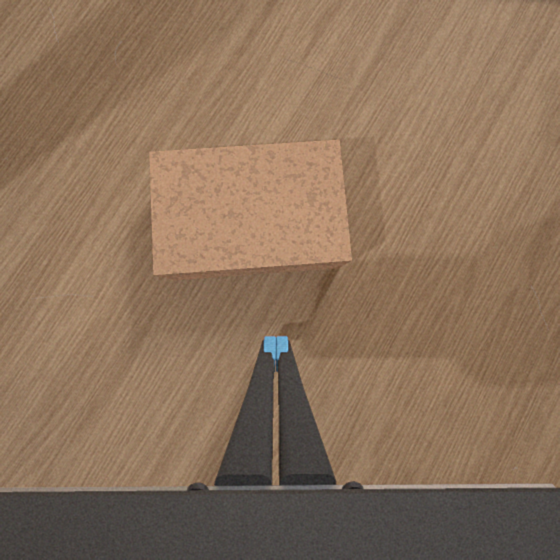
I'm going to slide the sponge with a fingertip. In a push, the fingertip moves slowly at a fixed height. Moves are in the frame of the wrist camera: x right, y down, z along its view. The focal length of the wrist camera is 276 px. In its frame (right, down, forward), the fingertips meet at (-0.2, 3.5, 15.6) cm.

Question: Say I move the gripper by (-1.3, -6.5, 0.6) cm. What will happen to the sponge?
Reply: It slides along with almost no turn.

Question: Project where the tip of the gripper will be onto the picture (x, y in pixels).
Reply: (253, 229)

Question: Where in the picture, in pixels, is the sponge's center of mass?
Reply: (251, 214)
